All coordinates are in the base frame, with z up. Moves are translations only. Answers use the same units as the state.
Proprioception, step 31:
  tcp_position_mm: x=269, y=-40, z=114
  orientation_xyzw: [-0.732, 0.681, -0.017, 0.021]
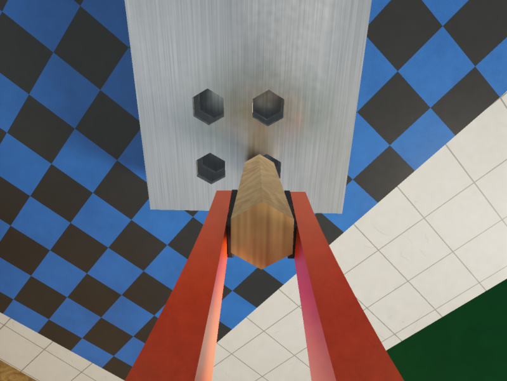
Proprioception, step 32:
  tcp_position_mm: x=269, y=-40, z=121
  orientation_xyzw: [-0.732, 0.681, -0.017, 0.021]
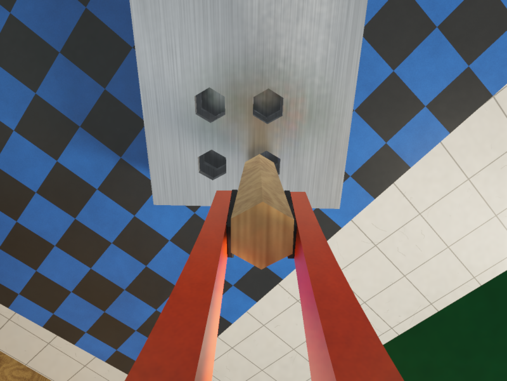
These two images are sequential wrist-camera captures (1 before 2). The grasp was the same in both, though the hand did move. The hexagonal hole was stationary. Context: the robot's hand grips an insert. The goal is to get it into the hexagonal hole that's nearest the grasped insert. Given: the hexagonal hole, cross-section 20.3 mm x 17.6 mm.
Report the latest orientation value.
[-0.732, 0.681, -0.017, 0.021]

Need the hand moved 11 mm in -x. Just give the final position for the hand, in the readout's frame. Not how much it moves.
x=258, y=-40, z=121

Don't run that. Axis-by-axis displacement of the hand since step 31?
x=0, y=0, z=7
